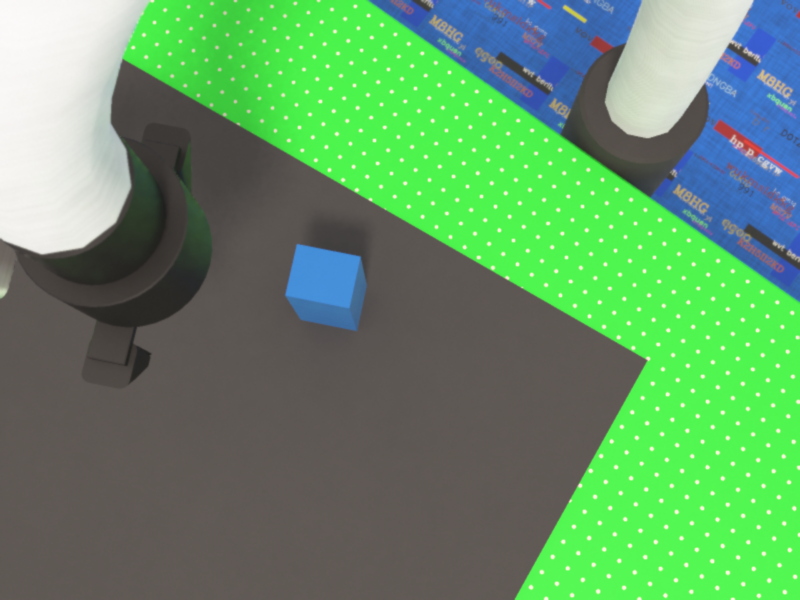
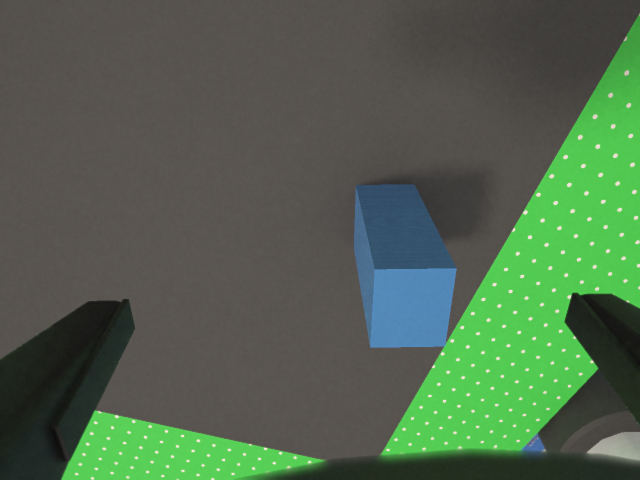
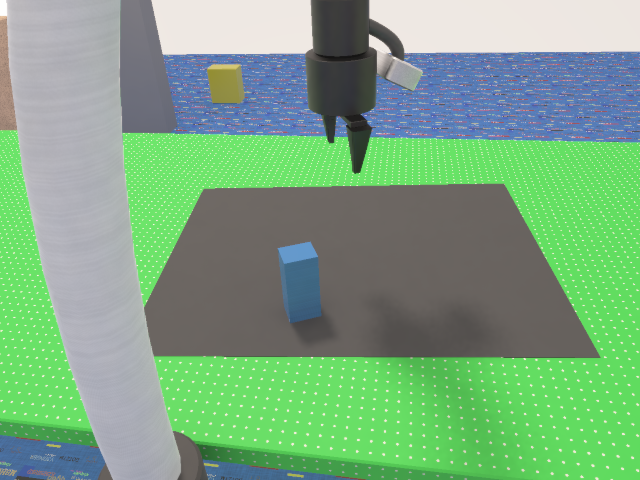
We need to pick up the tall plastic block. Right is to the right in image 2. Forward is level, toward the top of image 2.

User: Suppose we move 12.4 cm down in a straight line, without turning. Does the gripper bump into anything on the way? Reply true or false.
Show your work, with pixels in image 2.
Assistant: Path of the gripper's tip: (351, 310) to (328, 127)
Height above the table: 18.3 cm to 5.9 cm
Nothing is in the way.
Answer: false
